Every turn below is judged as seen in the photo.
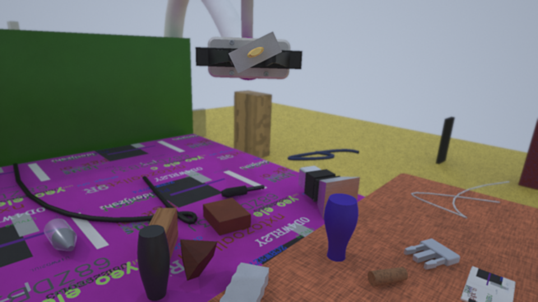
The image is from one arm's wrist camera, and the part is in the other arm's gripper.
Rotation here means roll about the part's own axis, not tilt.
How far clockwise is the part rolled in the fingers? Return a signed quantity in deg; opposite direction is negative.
-27
